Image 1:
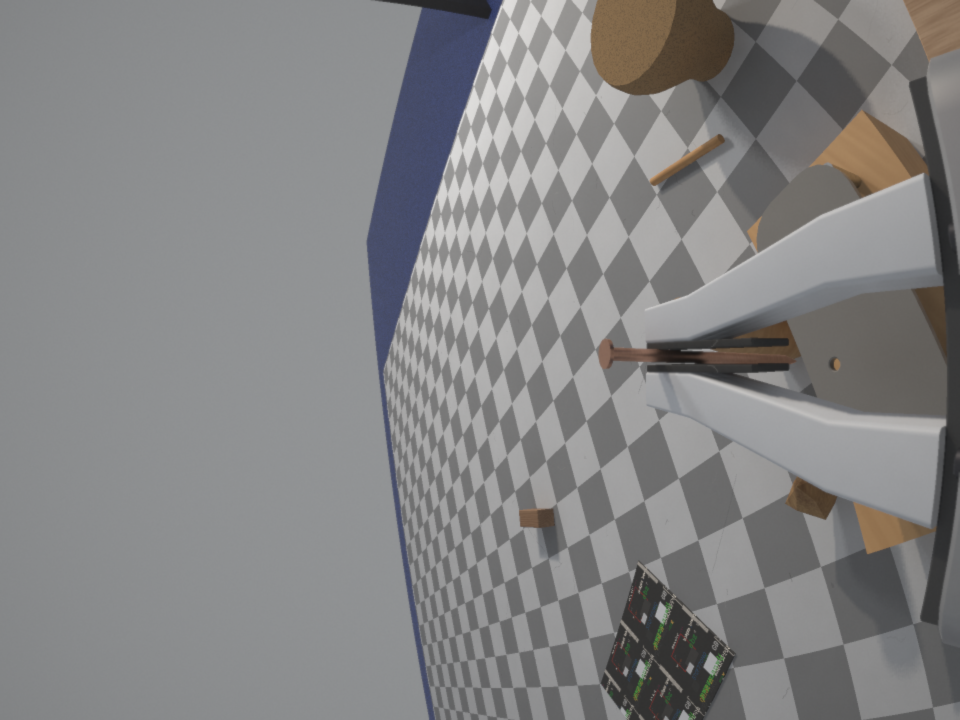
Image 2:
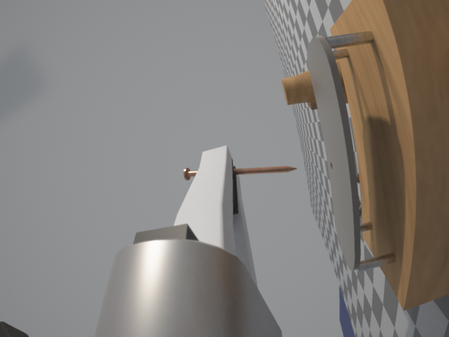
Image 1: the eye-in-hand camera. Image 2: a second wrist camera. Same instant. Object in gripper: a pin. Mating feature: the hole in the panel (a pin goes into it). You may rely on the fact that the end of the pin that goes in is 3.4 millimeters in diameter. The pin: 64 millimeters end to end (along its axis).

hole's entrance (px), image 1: (834, 364)
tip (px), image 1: (796, 361)
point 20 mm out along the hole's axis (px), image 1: (799, 365)
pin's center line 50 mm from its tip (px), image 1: (654, 355)
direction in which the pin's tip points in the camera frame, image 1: [0.98, 0.04, 0.17]
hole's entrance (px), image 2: (331, 166)
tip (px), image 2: (296, 168)
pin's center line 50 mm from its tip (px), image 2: (208, 173)
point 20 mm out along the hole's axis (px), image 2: (294, 174)
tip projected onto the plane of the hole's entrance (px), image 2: (330, 161)
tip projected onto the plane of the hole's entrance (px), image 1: (828, 360)

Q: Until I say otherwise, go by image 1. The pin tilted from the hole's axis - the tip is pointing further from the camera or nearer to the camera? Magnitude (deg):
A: nearer, 10 deg

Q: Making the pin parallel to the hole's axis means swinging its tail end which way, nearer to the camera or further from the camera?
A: nearer

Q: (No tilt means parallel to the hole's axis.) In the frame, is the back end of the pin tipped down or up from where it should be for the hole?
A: up

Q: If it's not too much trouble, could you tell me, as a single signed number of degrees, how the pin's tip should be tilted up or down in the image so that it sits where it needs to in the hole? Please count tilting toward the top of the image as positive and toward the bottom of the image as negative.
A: +2°

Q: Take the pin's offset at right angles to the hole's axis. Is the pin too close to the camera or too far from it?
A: Too far

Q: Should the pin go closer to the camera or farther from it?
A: Closer

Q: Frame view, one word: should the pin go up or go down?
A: down

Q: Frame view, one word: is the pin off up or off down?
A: up
